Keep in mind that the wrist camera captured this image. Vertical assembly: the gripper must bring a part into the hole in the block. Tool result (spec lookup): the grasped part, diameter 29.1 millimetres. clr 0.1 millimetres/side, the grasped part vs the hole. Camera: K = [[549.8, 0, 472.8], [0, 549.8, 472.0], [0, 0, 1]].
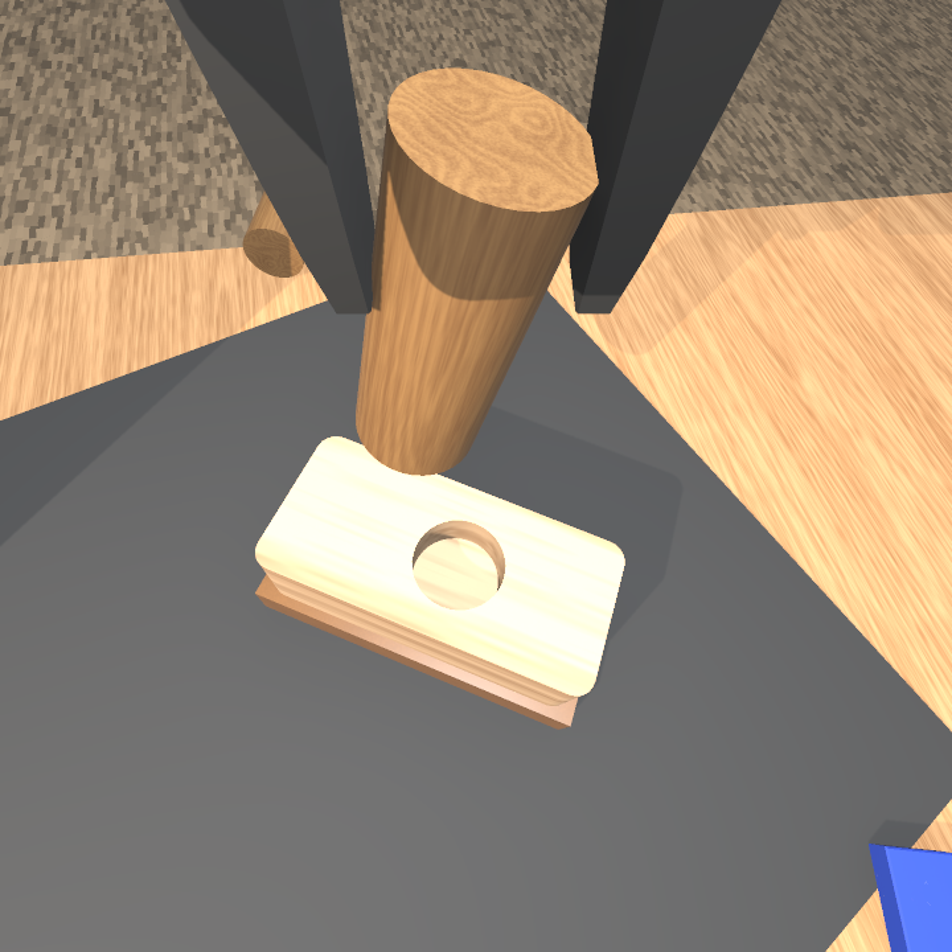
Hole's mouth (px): (459, 563)
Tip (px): (416, 422)
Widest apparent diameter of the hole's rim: 93 px
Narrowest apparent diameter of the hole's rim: 89 px
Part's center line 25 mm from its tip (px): (435, 356)
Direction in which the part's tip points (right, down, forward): [-0.24, 0.45, 0.86]
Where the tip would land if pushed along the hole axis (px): (414, 511)
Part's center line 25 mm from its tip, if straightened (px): (418, 354)

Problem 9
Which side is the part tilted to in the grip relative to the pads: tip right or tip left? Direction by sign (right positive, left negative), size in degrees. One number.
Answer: -14

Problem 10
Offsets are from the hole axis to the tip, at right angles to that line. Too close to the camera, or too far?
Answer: Too far.

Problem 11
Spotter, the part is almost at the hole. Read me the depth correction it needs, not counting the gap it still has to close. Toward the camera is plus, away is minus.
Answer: +16 mm

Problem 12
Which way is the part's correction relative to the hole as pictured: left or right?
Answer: Right

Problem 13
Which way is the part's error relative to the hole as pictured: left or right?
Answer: Left

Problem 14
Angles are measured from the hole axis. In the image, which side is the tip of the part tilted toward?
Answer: Left
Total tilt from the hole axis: 8 degrees
